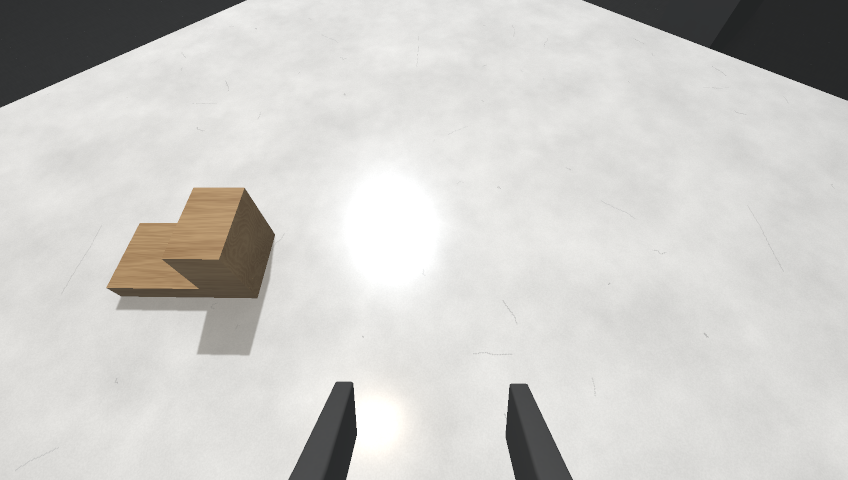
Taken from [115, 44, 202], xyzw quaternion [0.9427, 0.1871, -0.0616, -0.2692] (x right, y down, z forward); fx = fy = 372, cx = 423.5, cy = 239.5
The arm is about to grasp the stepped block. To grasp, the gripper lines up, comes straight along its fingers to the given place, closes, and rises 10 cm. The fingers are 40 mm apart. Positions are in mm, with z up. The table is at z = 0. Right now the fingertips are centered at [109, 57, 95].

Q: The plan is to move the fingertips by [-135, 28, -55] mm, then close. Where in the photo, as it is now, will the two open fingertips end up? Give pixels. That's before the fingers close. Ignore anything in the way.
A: [164, 257] and [242, 257]

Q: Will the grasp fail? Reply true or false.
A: false
